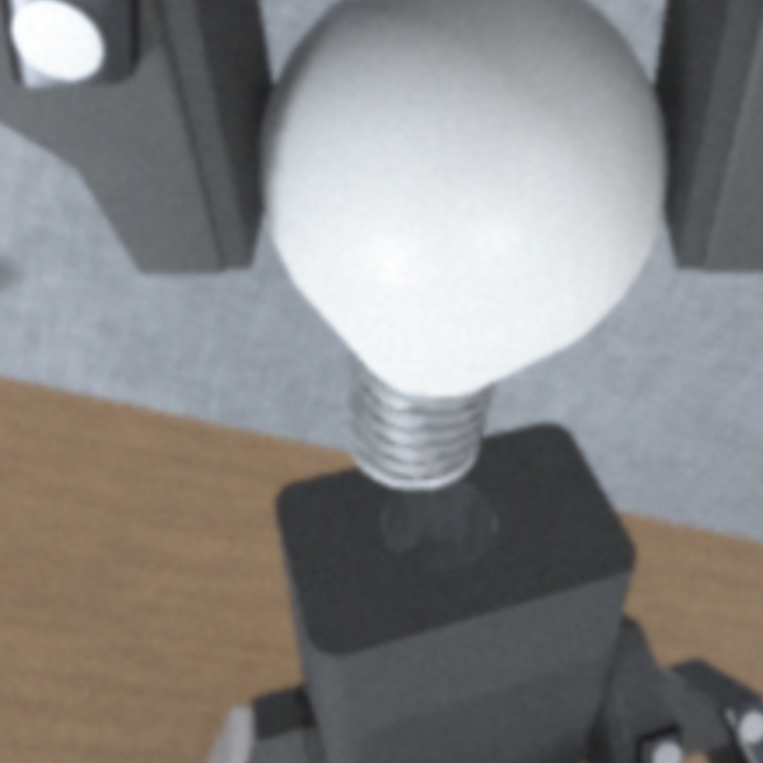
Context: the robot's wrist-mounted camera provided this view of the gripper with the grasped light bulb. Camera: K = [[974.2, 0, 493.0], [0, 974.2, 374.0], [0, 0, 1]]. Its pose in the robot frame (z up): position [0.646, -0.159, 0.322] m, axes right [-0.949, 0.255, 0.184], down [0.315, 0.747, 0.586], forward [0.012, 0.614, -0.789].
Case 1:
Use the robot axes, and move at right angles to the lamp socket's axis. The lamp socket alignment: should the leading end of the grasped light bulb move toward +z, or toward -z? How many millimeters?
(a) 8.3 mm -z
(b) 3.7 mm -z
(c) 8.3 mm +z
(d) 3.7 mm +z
a

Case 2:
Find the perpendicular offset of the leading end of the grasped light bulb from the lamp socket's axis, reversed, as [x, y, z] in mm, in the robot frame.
[-4.5, 0.1, -8.3]

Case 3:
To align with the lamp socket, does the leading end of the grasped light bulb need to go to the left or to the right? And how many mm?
right, 3.1 mm

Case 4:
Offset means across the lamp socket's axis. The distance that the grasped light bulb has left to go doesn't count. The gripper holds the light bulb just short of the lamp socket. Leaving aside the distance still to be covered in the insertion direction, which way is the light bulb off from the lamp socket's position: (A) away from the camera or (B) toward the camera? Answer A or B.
B

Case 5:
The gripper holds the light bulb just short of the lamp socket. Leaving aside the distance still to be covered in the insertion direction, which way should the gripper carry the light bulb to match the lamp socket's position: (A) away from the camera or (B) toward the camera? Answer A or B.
A

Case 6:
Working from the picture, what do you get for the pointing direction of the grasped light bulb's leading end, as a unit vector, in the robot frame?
[0.40, 0.90, -0.18]

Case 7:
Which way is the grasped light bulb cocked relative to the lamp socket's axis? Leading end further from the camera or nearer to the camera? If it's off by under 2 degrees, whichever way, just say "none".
none

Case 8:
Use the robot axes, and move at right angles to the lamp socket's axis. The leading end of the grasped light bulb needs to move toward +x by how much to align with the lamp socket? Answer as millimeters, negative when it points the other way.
-4.5

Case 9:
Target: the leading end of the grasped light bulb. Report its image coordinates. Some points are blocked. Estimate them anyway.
(411, 438)

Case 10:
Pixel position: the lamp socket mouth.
(438, 521)

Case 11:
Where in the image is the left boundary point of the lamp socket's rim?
(380, 521)

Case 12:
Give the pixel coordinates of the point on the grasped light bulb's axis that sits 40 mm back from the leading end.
(482, 83)

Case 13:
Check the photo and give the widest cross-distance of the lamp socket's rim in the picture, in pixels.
115 px

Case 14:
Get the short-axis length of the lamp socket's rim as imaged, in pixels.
92 px

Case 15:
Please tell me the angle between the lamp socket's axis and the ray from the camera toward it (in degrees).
37.2 degrees

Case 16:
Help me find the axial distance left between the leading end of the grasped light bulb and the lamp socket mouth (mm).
25.6 mm

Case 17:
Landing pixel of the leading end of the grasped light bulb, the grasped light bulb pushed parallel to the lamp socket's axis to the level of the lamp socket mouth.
(413, 581)
